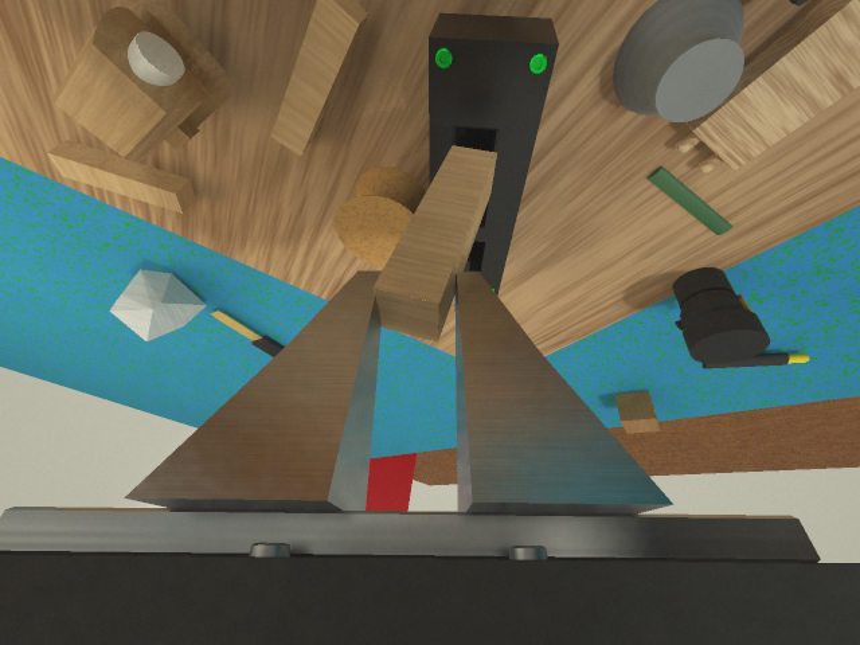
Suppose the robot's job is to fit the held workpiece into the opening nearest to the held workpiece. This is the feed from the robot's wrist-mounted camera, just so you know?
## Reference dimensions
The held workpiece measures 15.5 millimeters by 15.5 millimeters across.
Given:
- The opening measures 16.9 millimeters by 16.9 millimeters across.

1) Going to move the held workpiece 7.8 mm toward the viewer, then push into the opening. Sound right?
Not yet. That move goes the wrong way. Tilt the held workpiece's rear end 10° to the right, pivoting on its leading end. Shift the held workpiece 7.8 mm away from the viewer. Then push it straight in.

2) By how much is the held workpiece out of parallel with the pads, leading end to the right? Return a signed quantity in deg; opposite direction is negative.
16

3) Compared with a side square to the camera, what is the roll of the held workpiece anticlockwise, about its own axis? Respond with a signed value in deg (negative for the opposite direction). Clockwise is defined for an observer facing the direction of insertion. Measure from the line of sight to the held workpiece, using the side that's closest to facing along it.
17

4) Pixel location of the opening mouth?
(473, 150)

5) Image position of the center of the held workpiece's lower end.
(472, 170)

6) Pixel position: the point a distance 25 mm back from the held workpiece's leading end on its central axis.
(453, 212)

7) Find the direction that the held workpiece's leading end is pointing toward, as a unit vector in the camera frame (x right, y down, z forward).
[0.29, -0.76, 0.58]

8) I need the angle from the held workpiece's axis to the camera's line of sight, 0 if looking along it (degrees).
31°

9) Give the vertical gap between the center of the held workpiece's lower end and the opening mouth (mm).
29.3 mm

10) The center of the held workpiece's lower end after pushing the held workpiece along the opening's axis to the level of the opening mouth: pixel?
(476, 131)
